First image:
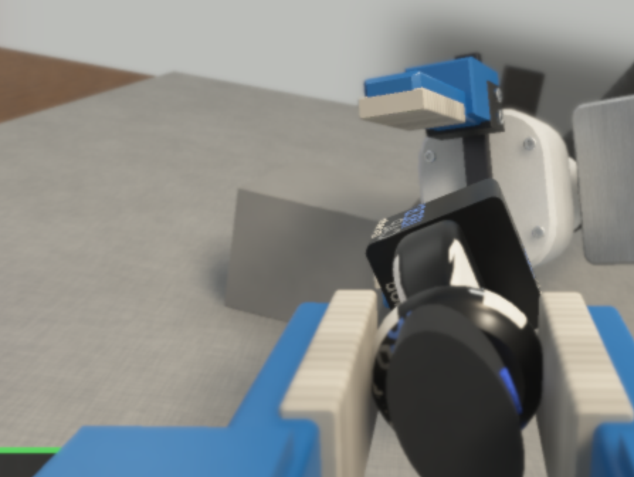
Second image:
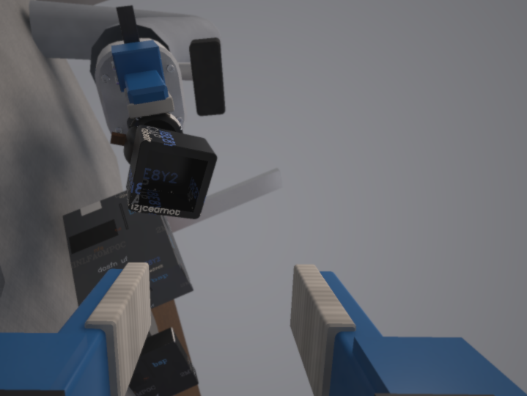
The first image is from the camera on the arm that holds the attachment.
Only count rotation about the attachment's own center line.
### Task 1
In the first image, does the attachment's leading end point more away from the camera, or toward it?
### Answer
away
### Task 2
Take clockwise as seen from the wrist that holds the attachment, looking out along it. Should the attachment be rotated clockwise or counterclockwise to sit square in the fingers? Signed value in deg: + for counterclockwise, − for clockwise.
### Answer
-23
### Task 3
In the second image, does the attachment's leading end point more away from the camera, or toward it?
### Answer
toward
